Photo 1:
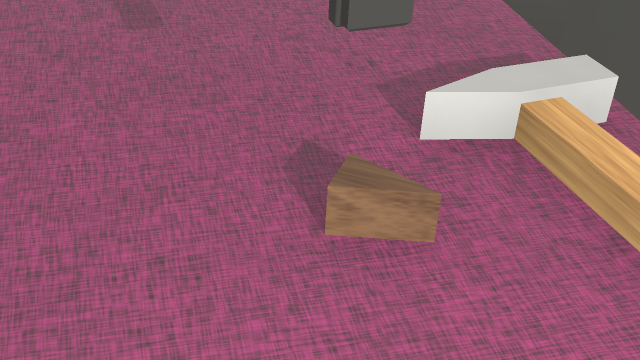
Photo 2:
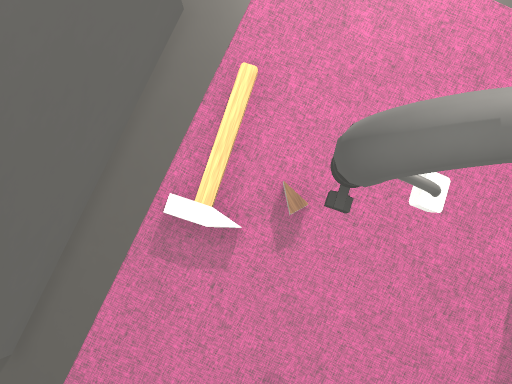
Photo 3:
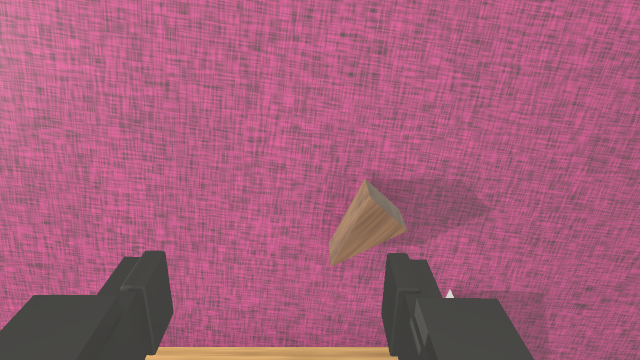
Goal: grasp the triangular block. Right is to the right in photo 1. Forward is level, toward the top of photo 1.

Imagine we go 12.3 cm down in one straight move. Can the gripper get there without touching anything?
Yes
